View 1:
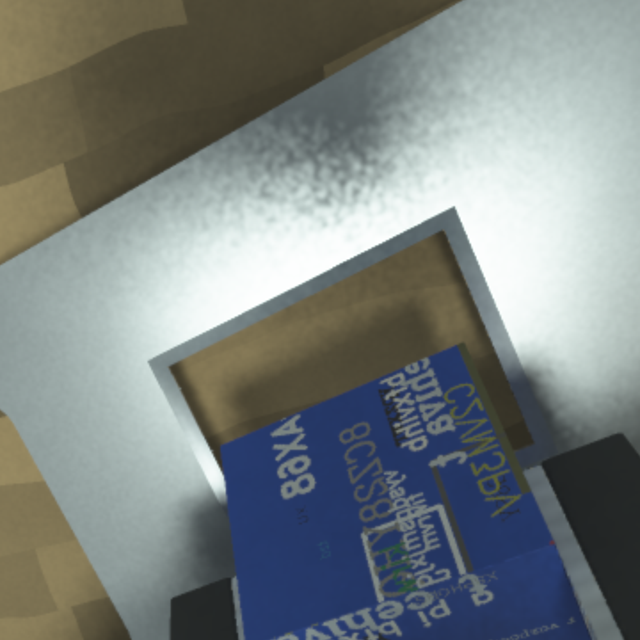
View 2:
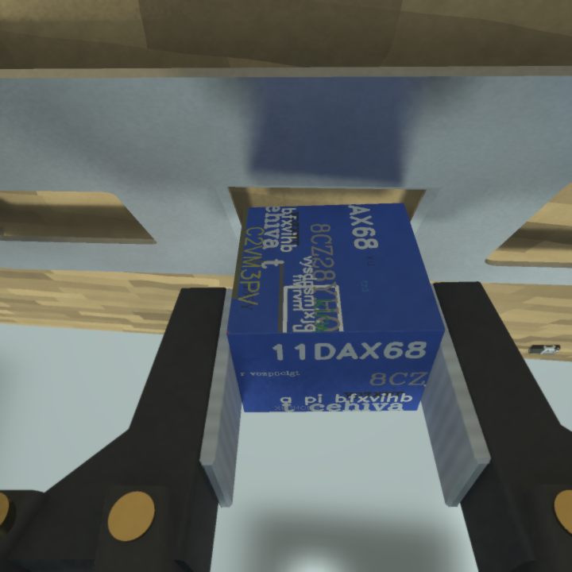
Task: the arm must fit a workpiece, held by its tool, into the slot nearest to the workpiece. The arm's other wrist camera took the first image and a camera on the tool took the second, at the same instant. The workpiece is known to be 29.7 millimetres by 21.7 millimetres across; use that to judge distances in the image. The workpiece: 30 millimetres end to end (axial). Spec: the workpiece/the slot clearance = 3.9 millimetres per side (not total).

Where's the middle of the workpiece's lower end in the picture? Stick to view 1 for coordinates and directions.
(368, 455)
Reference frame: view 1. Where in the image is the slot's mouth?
(347, 405)
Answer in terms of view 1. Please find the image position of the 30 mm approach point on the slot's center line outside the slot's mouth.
(361, 472)
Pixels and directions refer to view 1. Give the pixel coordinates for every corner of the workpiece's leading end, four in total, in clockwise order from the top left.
(219, 445), (463, 340), (513, 465), (290, 548)
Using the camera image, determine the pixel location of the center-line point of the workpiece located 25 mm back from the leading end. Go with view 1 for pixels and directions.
(414, 616)
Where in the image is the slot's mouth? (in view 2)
(323, 225)
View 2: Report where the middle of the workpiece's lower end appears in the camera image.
(322, 249)
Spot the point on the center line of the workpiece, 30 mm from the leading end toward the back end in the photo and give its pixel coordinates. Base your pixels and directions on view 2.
(332, 374)
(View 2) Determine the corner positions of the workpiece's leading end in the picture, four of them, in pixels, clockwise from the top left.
(244, 207), (403, 202), (388, 285), (255, 288)
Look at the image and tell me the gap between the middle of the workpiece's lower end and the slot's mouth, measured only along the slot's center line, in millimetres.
7.7 mm
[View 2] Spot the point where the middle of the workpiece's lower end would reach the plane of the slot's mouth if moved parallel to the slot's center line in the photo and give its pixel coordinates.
(323, 215)
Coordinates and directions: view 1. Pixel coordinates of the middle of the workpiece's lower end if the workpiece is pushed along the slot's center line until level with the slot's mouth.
(364, 439)
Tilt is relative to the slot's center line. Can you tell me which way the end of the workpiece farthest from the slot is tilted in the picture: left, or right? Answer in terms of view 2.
Right
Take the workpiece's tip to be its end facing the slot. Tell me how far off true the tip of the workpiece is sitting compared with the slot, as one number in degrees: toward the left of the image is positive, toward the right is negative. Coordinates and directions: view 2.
4°
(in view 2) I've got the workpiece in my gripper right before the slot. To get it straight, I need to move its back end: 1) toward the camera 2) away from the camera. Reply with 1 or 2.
2
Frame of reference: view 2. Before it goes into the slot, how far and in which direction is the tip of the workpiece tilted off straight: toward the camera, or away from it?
28° away from the camera
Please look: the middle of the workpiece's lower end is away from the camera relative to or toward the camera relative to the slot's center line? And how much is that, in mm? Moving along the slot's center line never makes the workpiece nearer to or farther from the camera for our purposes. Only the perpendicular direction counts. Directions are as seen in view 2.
Toward, 5.0 mm
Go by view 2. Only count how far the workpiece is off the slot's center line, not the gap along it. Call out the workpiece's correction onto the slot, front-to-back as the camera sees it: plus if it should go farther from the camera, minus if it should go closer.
+5.0 mm
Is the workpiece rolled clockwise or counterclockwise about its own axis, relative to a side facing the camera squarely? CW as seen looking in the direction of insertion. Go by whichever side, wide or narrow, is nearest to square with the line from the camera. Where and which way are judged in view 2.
Clockwise
